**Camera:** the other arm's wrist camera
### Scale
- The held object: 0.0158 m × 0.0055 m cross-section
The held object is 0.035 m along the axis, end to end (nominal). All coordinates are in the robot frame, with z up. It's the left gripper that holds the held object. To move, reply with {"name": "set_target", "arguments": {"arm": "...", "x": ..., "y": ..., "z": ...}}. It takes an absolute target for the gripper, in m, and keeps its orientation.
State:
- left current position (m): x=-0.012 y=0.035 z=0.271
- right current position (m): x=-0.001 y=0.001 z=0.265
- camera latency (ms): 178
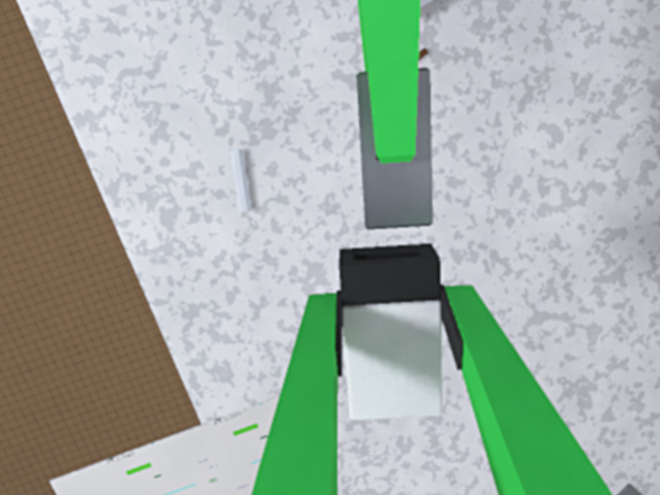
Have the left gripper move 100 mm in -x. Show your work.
Now at x=-0.012 y=0.035 z=0.271
Move by x=-0.100 y=0.000 z=0.000
x: -0.012 - 0.100 = -0.112
y: 0.035 + 0.000 = 0.035
z: 0.271 + 0.000 = 0.271
Final answer: {"name": "set_target", "arguments": {"arm": "left", "x": -0.112, "y": 0.035, "z": 0.271}}
